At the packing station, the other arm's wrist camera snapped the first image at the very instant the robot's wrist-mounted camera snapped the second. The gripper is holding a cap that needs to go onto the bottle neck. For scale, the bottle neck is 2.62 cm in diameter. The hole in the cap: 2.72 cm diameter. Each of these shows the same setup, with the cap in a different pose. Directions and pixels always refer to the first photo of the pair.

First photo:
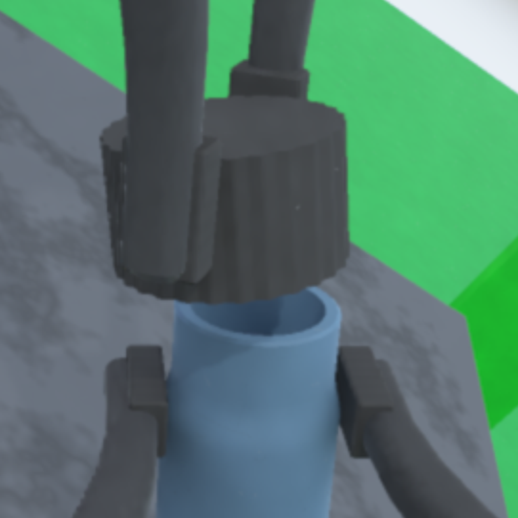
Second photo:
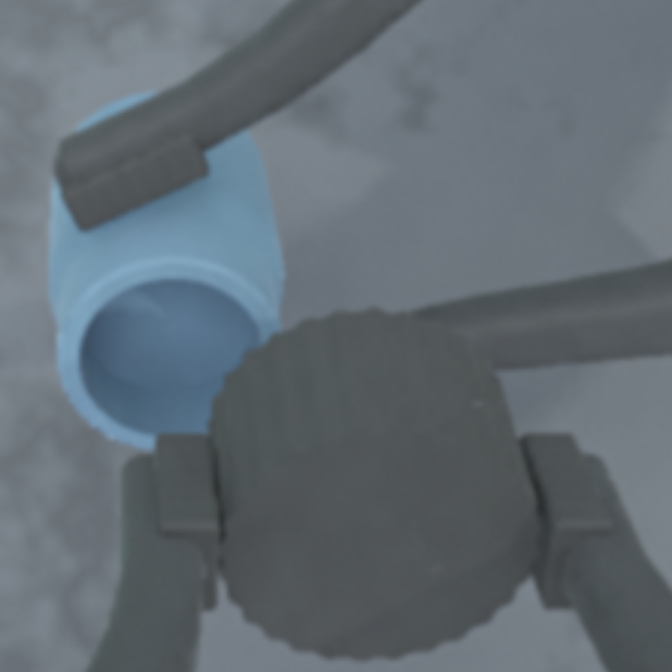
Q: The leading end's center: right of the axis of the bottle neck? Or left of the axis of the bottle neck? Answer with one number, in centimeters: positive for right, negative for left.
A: -0.44

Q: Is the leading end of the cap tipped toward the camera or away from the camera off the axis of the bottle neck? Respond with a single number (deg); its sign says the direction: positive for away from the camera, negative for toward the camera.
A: -2

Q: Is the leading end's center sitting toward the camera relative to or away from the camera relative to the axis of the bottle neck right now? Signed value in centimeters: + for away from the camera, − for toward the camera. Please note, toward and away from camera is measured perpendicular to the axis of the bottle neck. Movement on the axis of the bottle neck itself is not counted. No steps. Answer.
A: -1.87
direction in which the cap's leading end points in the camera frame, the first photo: [0.10, 0.93, 0.35]

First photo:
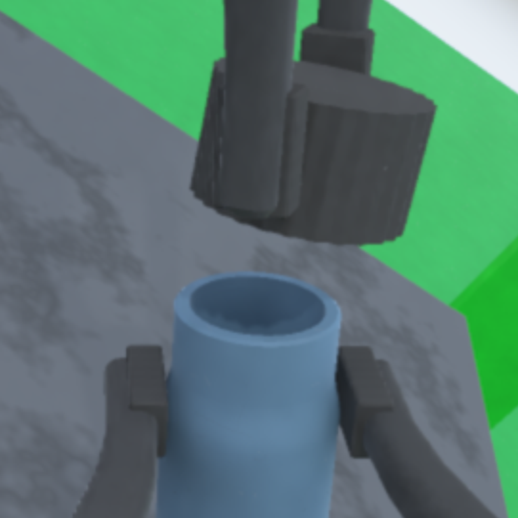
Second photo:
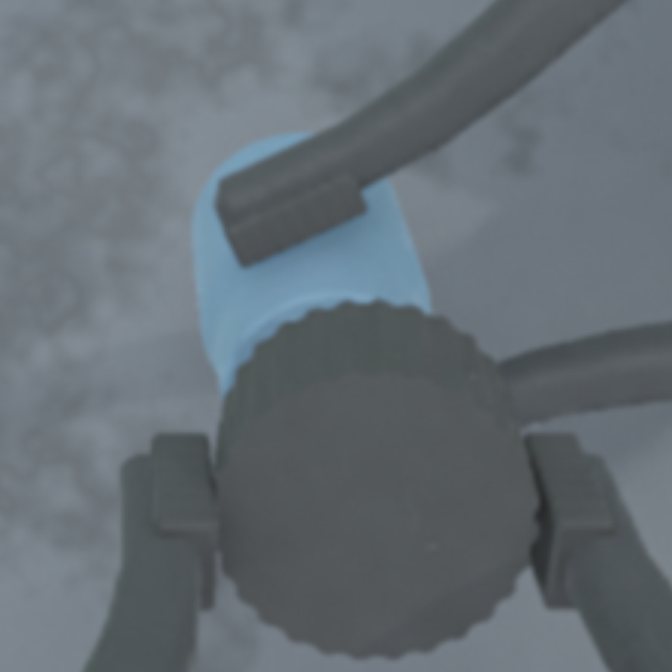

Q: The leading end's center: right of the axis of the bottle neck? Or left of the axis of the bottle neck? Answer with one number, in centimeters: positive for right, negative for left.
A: +0.46

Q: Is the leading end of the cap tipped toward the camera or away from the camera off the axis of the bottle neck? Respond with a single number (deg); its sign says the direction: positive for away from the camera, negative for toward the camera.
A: -4

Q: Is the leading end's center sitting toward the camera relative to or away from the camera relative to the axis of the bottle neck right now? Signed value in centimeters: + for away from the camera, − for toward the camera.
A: -0.27
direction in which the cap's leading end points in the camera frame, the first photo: [-0.16, 0.93, 0.34]

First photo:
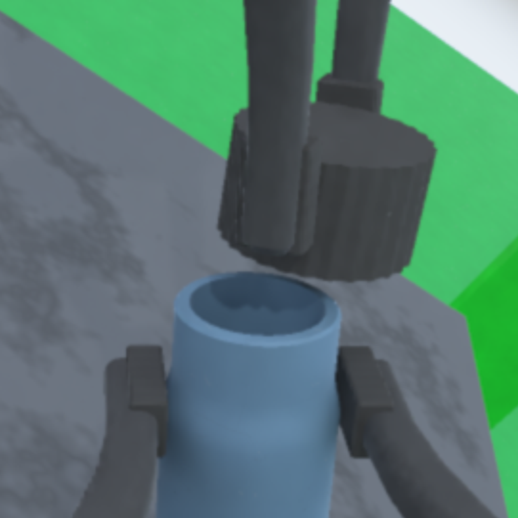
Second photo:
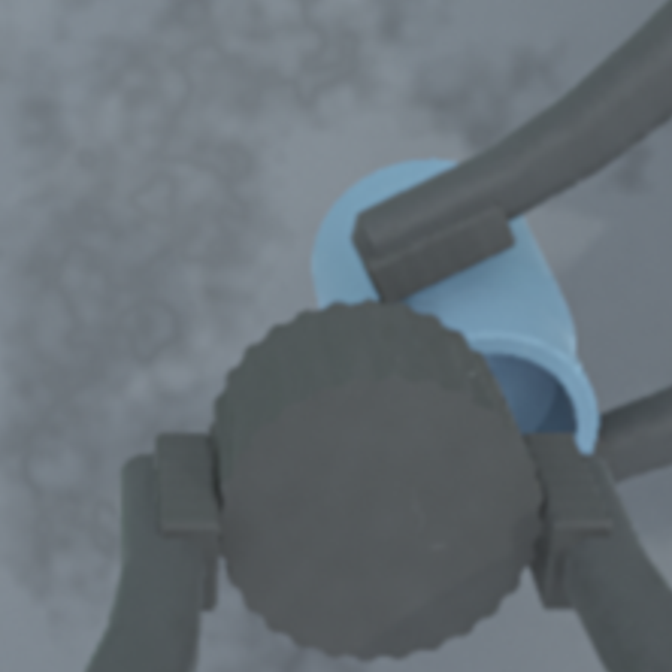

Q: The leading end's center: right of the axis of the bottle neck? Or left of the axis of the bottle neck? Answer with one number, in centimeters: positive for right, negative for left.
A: +0.80

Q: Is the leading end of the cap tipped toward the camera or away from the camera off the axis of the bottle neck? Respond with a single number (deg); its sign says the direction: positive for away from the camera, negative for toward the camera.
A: +1

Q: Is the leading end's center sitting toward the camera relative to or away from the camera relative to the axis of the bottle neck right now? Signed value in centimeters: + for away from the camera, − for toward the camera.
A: +1.36
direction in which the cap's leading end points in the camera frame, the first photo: [-0.10, 0.90, 0.41]
